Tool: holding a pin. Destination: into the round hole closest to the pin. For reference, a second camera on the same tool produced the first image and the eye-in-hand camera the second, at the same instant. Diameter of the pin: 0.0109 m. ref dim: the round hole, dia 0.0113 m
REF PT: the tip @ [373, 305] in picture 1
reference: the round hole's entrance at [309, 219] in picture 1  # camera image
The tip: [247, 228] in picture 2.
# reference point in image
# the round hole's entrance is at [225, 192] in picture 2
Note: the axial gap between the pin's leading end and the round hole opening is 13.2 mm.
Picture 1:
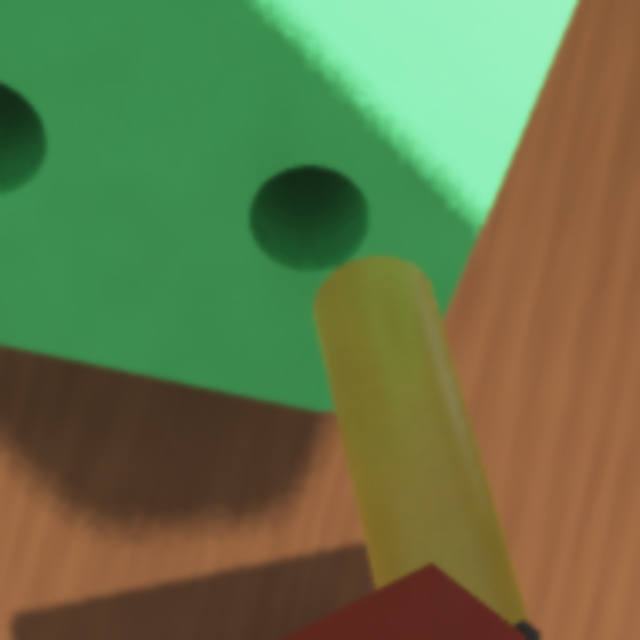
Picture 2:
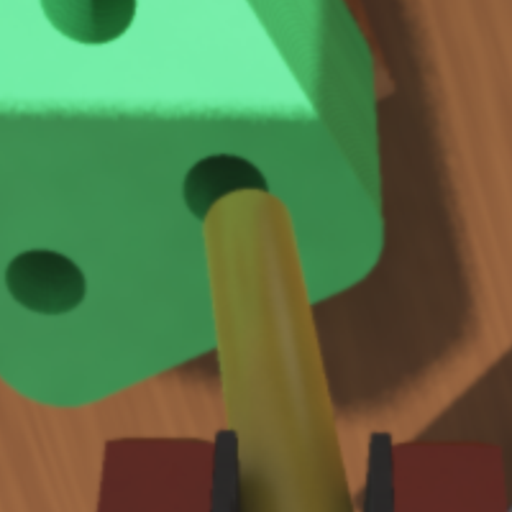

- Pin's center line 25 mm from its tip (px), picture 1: [427, 513]
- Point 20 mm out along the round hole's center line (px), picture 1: [322, 351]
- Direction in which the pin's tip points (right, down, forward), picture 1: [-0.21, -0.81, 0.55]
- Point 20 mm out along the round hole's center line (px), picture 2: [216, 284]
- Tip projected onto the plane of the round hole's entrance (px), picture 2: [251, 169]
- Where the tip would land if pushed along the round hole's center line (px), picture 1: [362, 221]
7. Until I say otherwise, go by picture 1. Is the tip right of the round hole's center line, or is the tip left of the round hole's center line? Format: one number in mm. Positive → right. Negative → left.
4.9
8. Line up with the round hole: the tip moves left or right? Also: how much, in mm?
Left, 4.9 mm
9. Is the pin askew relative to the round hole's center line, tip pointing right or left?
Left
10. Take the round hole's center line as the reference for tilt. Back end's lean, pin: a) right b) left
a
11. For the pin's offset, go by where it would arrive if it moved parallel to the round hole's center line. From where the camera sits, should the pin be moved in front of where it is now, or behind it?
in front
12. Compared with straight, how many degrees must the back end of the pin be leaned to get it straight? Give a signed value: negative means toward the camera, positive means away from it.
-6.0°
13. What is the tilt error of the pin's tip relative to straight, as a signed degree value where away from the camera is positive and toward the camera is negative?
-6.0°
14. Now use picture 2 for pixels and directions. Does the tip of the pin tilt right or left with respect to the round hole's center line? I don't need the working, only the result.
Left
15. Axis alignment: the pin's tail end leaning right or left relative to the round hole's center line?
Right
